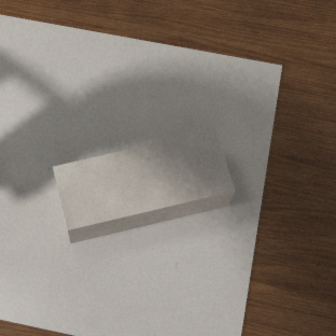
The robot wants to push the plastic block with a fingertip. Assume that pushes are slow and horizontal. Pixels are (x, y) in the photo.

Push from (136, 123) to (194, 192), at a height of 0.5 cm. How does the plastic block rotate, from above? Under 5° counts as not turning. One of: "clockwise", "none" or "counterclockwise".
clockwise
